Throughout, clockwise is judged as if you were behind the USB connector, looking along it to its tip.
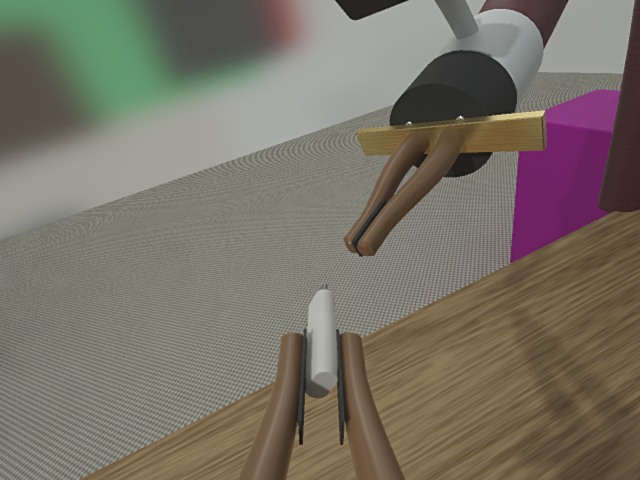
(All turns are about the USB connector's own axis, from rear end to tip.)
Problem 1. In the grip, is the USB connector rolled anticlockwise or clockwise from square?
clockwise
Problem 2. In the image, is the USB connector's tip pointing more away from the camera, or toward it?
away
